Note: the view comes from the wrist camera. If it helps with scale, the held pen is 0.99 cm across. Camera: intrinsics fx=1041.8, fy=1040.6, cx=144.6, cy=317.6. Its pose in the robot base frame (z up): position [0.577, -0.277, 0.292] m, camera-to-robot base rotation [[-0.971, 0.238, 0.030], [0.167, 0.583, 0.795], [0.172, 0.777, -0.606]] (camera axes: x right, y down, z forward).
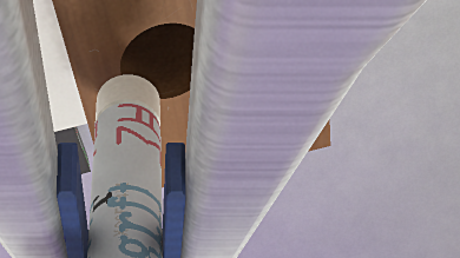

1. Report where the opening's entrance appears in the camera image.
(166, 62)
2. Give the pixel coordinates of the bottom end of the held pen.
(128, 99)
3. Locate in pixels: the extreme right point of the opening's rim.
(211, 49)
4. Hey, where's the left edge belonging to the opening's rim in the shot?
(121, 75)
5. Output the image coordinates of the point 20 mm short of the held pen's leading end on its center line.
(126, 176)
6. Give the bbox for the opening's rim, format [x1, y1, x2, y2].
[120, 23, 211, 99]
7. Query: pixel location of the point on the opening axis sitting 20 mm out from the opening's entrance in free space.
(191, 147)
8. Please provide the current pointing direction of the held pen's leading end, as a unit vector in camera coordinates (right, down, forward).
[0.00, -0.70, 0.71]
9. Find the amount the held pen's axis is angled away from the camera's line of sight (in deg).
33
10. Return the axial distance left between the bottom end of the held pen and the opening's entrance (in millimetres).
5
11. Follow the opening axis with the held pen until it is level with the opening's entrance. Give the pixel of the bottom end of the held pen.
(122, 77)
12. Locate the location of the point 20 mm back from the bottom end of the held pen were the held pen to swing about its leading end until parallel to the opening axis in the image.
(150, 188)
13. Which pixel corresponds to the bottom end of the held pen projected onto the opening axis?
(172, 83)
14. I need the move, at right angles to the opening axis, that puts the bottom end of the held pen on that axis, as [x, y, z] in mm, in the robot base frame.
[-7.2, -0.8, 0.0]
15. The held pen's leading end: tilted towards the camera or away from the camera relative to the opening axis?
Away
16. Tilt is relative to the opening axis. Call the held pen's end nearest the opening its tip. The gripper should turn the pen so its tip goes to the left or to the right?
So the tip goes to the left.
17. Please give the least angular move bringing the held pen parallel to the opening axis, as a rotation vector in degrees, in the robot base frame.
[-9, -8, 0]
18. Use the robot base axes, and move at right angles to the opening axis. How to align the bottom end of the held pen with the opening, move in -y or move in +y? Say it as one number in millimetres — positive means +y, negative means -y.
-1
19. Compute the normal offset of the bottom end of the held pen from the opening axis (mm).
7
